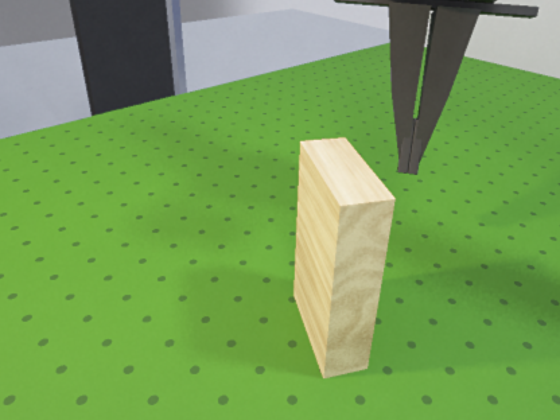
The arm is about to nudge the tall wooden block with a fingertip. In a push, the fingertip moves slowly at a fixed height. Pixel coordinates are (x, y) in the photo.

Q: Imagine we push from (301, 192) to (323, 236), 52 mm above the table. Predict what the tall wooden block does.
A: It slides along with almost no turn.
